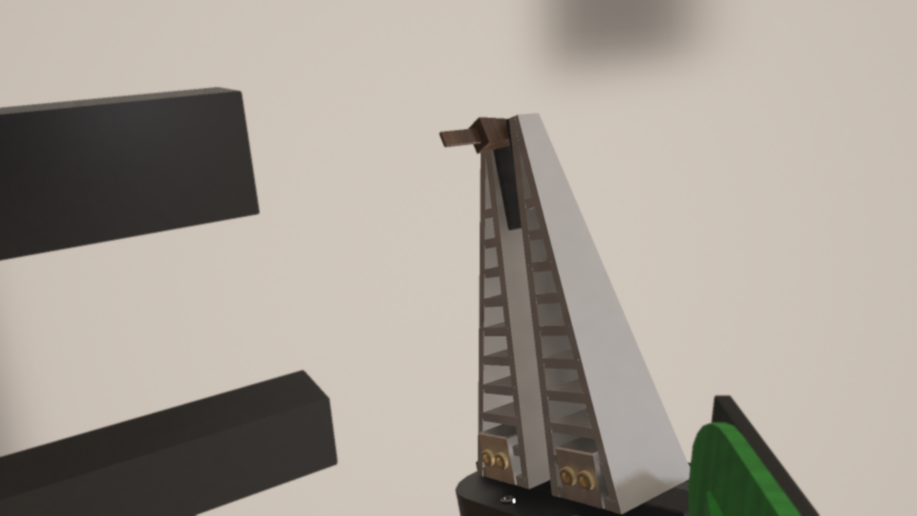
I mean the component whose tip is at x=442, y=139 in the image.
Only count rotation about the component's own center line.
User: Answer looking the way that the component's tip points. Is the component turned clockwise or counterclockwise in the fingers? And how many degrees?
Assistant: Clockwise, 17 deg

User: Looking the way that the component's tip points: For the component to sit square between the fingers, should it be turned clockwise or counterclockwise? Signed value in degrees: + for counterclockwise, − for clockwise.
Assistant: 17
